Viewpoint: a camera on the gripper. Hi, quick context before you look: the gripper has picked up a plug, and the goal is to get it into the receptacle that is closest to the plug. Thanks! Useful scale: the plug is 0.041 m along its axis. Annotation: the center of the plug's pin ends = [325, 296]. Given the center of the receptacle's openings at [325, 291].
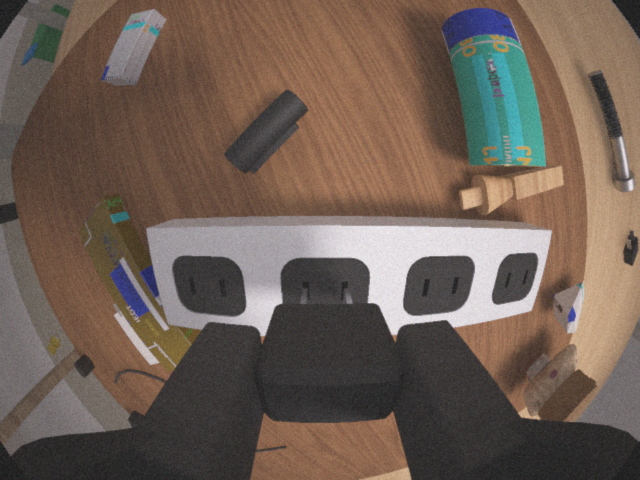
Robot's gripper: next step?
It's lined up and straight, so guide it straight in.
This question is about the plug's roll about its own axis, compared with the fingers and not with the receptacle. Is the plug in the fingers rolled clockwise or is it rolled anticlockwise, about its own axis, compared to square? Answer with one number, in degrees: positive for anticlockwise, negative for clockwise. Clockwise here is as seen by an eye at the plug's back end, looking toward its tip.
0
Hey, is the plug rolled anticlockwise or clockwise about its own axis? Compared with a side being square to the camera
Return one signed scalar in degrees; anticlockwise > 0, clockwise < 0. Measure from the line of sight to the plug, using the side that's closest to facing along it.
-3
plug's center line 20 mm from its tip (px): [327, 335]
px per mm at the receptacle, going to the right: 3.0
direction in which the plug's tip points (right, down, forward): [0.00, -0.25, 0.97]
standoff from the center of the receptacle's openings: 0.0039 m
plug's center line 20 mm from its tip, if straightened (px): [327, 335]
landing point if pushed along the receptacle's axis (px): [325, 291]
